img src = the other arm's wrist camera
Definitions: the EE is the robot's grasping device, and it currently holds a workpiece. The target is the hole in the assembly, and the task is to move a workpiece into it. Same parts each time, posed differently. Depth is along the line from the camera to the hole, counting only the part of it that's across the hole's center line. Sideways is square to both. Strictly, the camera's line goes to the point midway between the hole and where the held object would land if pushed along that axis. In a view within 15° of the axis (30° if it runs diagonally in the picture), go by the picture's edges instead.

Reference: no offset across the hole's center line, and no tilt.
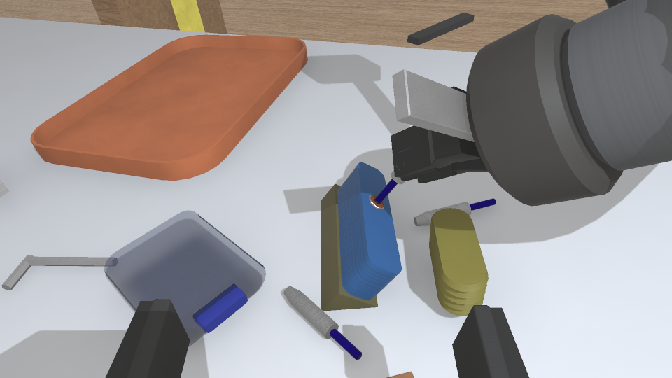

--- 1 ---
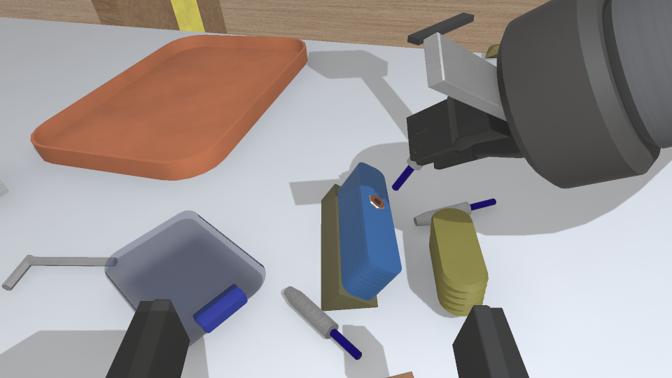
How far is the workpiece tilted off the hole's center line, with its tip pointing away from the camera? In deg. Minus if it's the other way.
3
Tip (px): (394, 188)
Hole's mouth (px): (377, 201)

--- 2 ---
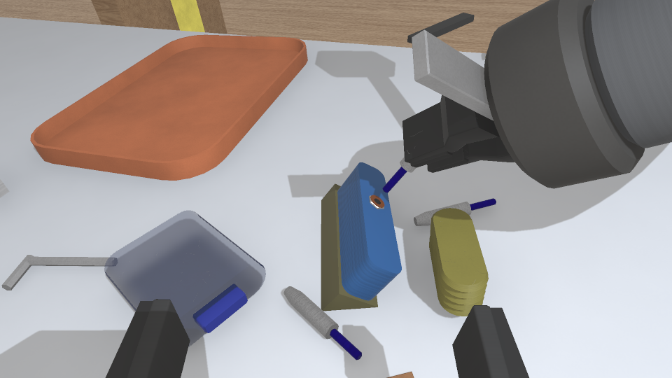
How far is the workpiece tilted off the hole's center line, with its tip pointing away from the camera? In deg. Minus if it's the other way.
-3
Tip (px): (384, 190)
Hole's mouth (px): (377, 201)
